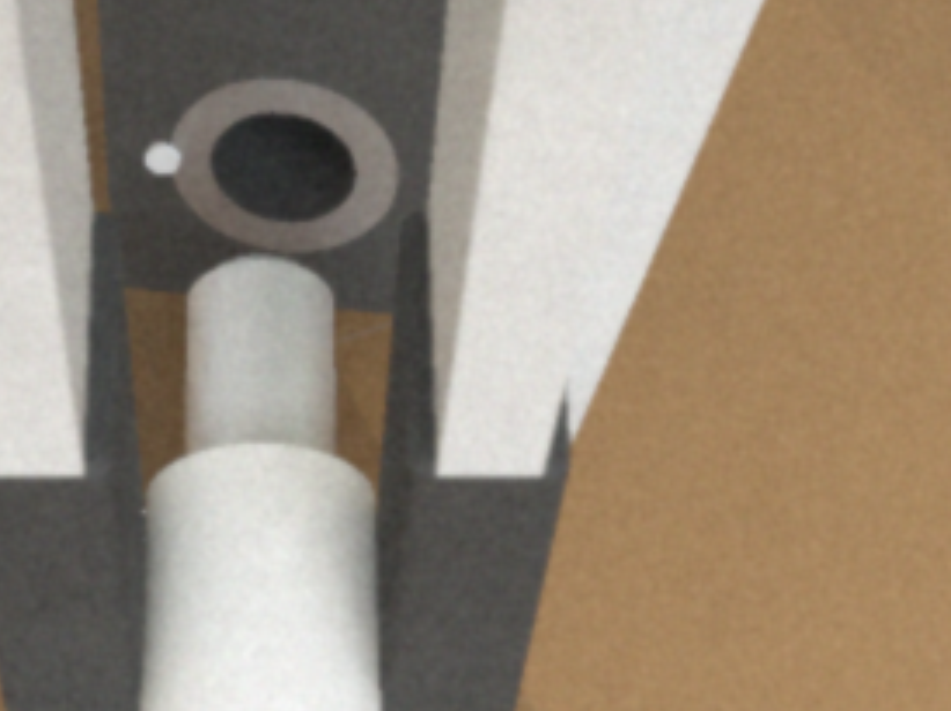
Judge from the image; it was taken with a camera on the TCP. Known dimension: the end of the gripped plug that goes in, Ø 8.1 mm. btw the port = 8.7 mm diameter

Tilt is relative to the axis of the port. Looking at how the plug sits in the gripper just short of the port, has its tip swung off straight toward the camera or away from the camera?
Its tip has swung 8.1° toward the camera.

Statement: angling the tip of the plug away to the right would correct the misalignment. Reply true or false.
true

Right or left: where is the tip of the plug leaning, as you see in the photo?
left

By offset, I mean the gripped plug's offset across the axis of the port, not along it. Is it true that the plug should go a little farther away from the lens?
Yes

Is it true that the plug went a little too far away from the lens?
No
